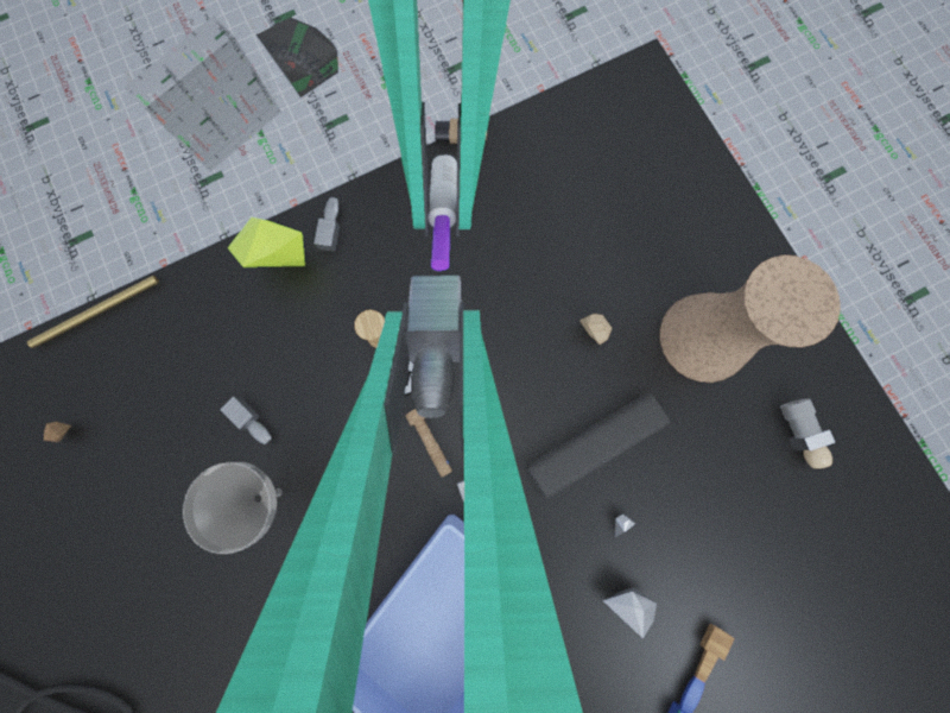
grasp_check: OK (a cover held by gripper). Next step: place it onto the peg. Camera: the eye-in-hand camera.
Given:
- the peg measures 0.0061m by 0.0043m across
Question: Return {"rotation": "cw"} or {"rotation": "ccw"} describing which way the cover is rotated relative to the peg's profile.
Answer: {"rotation": "cw"}

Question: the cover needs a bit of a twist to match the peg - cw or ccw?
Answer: ccw

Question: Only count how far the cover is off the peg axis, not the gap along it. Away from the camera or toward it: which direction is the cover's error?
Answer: Toward the camera.

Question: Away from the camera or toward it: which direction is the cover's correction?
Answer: Away from the camera.

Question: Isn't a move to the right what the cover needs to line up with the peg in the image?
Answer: Yes

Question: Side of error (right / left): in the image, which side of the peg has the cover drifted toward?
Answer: Left

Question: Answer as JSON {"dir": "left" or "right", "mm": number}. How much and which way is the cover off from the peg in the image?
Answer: {"dir": "left", "mm": 0.7}
